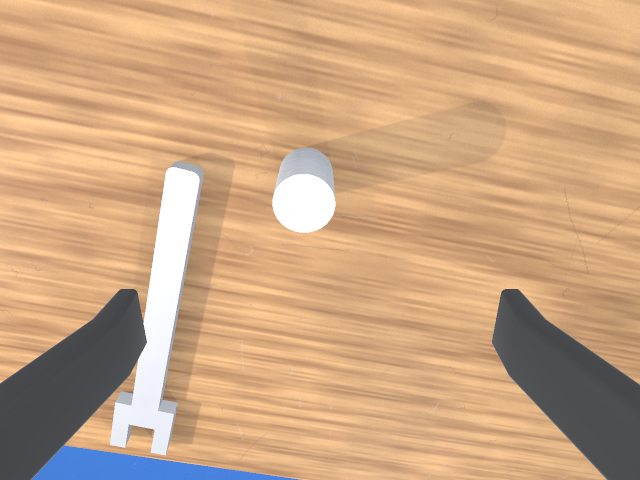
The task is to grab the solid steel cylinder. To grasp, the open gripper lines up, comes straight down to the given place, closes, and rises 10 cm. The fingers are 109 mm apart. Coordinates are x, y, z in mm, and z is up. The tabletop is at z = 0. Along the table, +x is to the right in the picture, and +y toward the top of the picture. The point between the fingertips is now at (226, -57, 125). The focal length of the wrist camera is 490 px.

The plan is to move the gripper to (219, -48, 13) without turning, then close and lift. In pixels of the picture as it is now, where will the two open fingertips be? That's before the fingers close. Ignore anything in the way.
(198, 175) and (413, 175)

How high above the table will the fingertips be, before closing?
13 mm

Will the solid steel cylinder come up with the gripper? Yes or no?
Yes

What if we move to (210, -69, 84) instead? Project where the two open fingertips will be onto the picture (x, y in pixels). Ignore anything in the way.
(139, 282) and (416, 282)

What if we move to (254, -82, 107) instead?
(246, 345) and (546, 345)

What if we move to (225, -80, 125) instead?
(150, 376) and (482, 376)
